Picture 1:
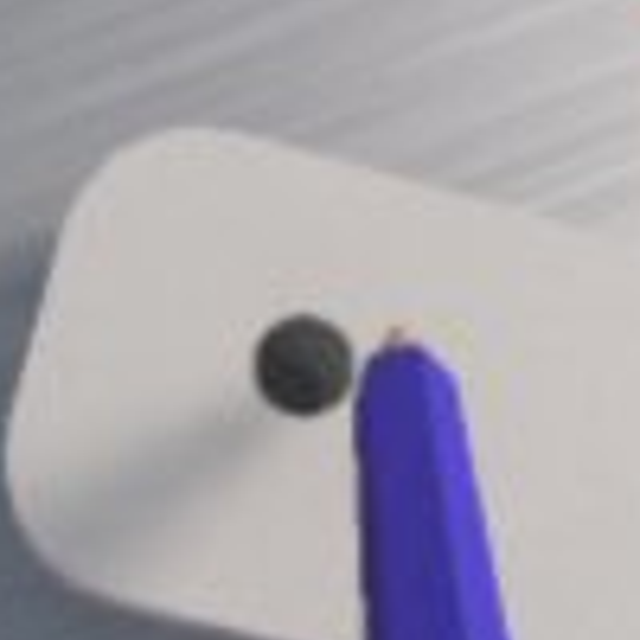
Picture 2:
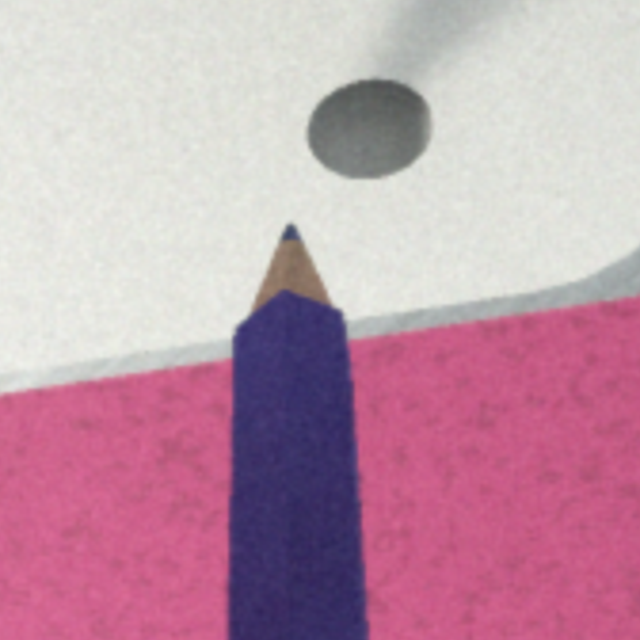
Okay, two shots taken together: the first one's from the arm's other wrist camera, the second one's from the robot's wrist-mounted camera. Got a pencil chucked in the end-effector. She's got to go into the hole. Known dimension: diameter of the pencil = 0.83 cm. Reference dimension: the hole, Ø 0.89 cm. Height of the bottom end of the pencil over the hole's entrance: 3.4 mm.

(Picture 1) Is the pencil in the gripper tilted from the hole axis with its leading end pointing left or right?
right

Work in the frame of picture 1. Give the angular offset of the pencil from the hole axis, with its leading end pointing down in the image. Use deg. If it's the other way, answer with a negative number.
-22

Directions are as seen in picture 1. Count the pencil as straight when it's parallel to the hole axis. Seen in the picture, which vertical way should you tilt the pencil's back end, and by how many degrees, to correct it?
Up, 22°

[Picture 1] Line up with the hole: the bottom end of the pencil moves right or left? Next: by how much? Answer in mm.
left, 7.4 mm

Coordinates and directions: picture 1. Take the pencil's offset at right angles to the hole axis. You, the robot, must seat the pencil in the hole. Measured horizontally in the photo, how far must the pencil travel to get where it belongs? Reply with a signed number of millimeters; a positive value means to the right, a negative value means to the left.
-7.4 mm

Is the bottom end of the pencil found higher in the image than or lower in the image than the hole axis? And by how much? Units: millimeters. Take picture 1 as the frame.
higher, 2.7 mm
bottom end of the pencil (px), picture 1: [396, 330]
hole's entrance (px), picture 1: [304, 366]
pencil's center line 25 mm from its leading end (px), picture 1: [406, 411]
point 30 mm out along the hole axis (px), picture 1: [347, 317]
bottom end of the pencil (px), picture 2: [290, 228]
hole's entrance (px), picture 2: [370, 130]
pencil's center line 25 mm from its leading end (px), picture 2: [294, 386]
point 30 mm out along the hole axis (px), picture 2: [406, 467]
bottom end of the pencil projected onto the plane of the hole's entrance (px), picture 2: [288, 193]
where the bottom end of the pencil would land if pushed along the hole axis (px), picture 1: [390, 335]

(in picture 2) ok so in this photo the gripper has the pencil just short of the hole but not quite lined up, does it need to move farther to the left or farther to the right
farther to the right

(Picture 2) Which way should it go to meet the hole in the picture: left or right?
Right
